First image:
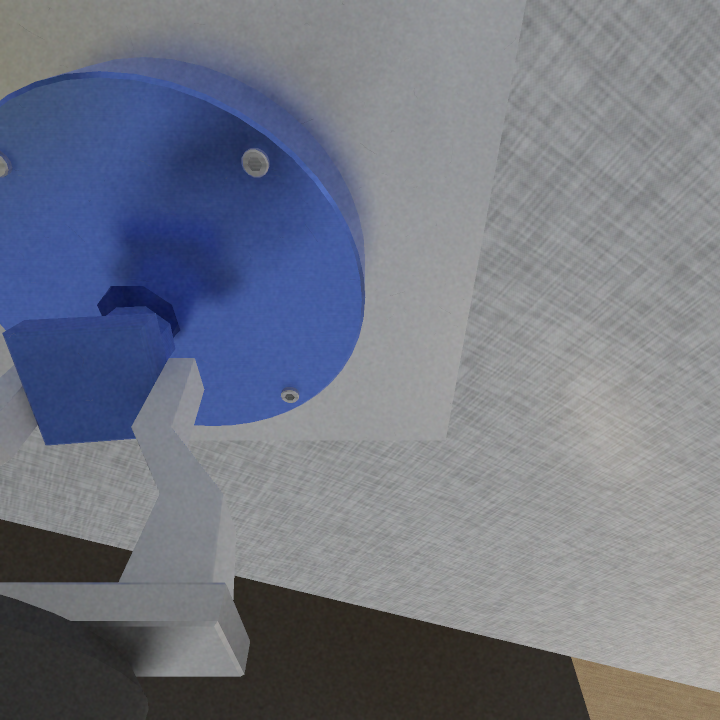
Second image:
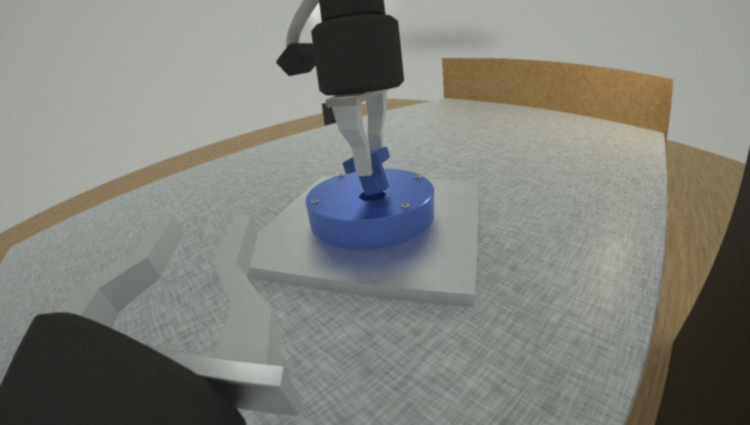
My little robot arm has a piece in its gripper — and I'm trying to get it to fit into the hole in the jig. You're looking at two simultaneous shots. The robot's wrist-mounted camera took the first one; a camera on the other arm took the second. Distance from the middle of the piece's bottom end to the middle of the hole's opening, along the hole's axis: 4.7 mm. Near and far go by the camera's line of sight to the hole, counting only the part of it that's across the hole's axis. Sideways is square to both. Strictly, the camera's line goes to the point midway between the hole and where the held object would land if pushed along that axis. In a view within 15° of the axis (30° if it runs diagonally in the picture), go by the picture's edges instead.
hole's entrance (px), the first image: (139, 317)
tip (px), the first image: (138, 338)
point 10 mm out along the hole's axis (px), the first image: (126, 337)
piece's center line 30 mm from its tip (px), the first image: (97, 383)
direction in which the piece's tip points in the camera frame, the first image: [-0.11, -0.41, 0.90]
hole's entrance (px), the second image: (372, 195)
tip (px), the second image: (376, 190)
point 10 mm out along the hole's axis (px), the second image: (371, 184)
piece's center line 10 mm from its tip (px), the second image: (373, 179)
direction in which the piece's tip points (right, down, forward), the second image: [0.30, 0.92, 0.26]
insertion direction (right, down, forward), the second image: [0.09, 0.89, 0.44]
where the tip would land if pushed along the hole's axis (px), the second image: (377, 195)
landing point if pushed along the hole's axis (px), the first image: (144, 329)
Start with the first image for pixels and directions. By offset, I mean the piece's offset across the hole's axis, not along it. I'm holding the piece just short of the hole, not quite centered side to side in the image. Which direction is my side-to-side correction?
Leftward.
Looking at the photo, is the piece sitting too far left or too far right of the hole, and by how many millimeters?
Too far right, 3 mm
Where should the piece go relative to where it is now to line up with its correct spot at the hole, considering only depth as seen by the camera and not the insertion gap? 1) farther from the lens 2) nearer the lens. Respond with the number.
2
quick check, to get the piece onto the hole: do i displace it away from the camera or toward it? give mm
toward the camera, 3 mm
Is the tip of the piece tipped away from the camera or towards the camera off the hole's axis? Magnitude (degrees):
away, 16 deg
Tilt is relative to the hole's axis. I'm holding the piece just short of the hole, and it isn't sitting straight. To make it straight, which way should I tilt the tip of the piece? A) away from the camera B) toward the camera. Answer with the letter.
B
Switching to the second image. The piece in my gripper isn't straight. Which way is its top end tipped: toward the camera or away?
Away from the camera.
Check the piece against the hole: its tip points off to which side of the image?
Right
